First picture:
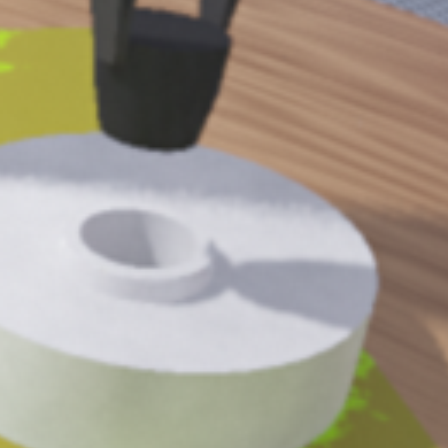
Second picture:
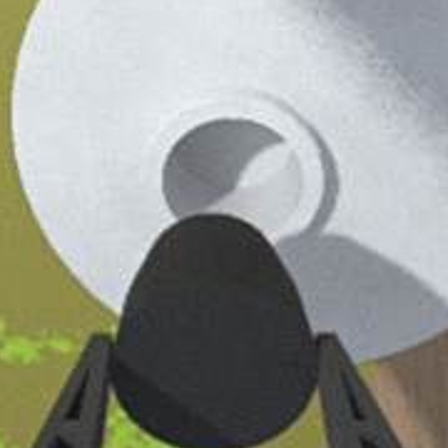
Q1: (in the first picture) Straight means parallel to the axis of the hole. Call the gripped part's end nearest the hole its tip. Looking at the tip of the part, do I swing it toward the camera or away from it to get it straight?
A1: Away
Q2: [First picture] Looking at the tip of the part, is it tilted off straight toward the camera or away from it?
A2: Toward
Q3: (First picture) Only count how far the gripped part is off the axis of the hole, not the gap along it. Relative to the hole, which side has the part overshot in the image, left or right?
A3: Left
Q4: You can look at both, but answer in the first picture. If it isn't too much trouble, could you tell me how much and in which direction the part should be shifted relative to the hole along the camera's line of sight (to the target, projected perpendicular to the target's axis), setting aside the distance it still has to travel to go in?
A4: 4.0 mm away from the camera
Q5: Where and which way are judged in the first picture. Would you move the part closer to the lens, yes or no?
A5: No
